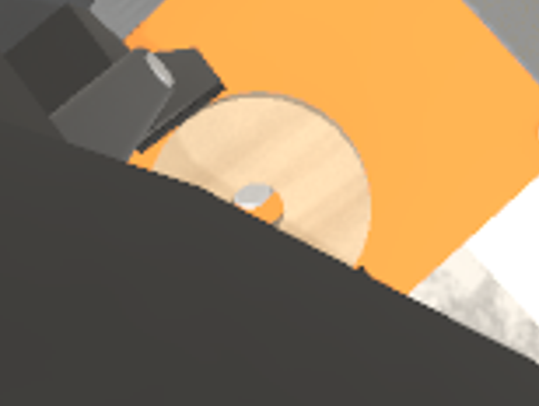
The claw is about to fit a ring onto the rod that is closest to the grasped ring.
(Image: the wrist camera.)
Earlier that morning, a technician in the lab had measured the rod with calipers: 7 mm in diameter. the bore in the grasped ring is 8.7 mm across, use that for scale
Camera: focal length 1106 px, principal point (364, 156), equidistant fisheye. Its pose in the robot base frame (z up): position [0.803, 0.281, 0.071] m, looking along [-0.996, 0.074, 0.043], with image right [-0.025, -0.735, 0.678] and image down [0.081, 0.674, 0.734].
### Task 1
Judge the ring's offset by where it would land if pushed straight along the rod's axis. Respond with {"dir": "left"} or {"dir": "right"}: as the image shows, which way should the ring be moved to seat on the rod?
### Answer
{"dir": "left"}

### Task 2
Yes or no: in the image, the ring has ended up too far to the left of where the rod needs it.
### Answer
No

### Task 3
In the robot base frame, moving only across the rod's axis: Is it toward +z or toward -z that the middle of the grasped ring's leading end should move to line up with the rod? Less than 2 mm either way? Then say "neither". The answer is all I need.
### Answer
-z

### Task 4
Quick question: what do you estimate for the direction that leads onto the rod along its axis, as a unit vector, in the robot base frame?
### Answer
[-1.00, 0.00, 0.00]

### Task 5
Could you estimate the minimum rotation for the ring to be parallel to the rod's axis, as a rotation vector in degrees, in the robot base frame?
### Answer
[0, 7, -3]

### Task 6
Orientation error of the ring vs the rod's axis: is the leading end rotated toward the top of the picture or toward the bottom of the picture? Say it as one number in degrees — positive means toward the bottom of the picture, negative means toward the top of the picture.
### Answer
-7

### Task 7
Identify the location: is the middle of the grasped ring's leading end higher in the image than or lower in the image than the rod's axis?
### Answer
lower

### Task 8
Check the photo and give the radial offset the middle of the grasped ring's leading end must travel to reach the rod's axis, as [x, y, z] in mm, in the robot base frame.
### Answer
[0.0, 1.2, -2.6]

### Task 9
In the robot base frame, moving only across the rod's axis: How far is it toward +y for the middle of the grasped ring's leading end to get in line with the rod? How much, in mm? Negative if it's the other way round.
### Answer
1.2

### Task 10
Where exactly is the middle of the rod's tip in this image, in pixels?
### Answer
(248, 188)

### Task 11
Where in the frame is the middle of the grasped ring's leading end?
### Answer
(260, 199)

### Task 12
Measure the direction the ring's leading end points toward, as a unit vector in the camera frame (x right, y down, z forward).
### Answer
[-0.02, -0.21, 0.98]

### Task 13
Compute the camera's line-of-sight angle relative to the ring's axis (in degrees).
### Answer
15 degrees

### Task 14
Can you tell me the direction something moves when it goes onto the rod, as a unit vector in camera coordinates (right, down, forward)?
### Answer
[0.03, -0.08, 1.00]

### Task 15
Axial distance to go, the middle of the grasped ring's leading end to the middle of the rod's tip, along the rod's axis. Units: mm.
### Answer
Unclear when looking along the axis: about 0 to 9 mm. A look from the side would help.

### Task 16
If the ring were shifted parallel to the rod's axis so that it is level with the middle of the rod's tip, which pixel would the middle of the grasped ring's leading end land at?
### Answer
(264, 195)

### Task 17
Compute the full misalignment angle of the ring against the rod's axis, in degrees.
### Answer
8 degrees
